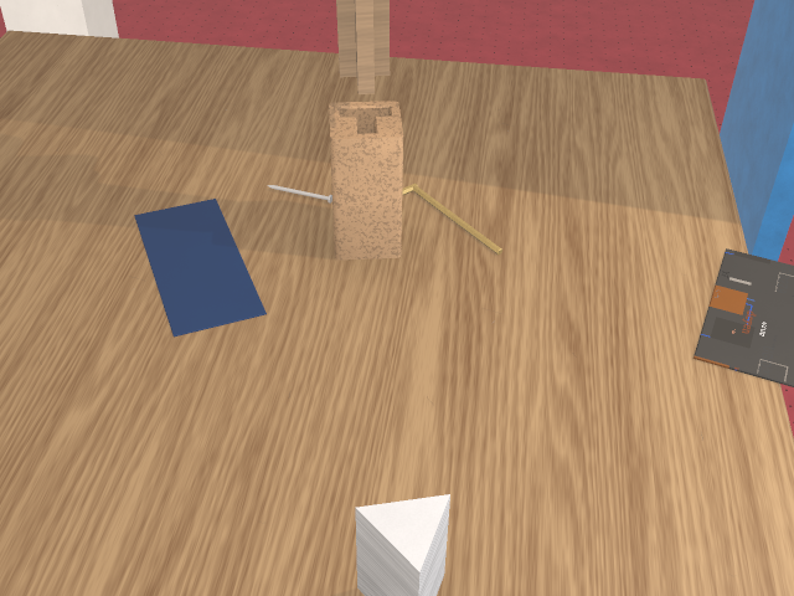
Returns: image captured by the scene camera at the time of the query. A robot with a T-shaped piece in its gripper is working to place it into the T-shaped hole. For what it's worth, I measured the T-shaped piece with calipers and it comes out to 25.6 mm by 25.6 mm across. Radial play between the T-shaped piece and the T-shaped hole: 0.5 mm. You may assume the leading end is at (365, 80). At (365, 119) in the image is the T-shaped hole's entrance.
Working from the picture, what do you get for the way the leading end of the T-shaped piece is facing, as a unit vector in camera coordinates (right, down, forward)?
[0.00, 0.73, 0.69]
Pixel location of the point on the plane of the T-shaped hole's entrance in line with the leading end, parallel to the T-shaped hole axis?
(365, 119)
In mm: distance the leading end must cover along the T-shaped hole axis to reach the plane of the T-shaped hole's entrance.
22.6 mm
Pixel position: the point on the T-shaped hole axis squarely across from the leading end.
(365, 80)
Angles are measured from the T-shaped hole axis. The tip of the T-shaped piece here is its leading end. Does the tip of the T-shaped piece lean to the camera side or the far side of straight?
It leans to the far side, by 3°.
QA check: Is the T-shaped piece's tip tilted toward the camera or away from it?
The tip is tilted 3° away from the camera.
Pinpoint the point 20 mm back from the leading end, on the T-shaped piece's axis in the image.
(364, 45)
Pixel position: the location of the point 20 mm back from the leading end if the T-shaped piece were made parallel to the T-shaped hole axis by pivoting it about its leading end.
(364, 44)
